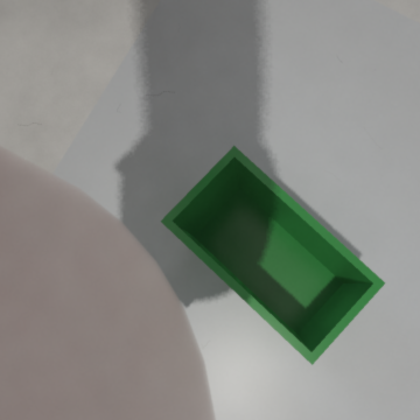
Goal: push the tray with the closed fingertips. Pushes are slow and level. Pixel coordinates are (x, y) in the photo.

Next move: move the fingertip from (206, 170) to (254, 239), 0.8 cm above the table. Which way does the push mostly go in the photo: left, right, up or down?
down

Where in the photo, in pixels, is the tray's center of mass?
(269, 257)

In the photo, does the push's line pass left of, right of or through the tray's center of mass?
Through it

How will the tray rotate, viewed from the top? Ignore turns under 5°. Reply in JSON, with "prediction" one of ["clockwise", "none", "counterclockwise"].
{"prediction": "none"}
